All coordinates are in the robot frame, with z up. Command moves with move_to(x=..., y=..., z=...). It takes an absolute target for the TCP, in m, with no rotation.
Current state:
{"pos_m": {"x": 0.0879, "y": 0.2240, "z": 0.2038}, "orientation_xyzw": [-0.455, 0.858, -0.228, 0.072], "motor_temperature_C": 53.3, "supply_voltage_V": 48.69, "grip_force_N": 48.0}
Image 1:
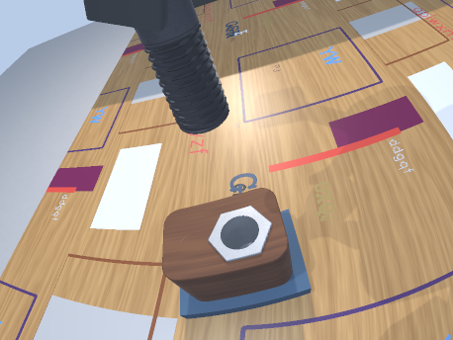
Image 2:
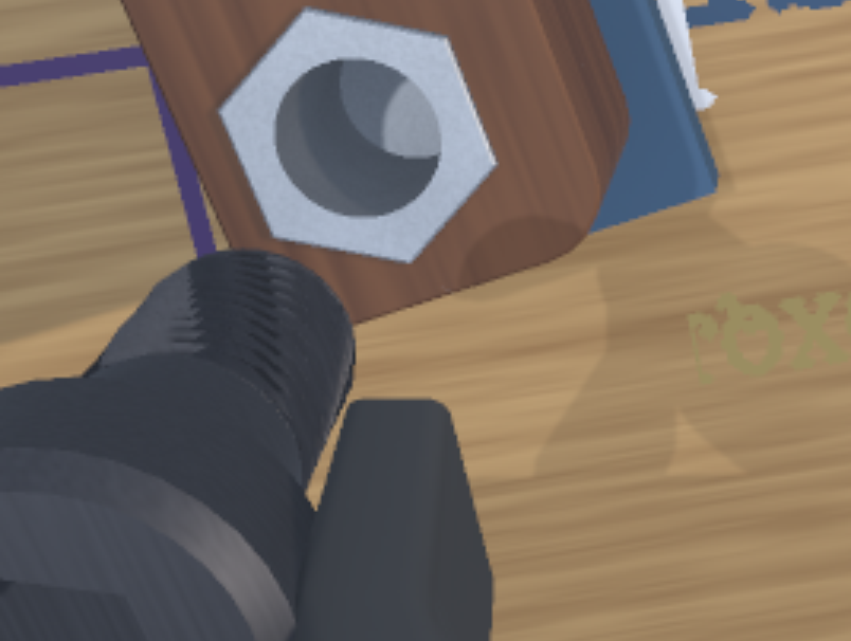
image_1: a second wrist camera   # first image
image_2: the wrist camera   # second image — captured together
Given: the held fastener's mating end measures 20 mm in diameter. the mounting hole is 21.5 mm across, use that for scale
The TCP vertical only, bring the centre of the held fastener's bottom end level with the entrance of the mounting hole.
move_to(x=0.0879, y=0.2240, z=0.1202)
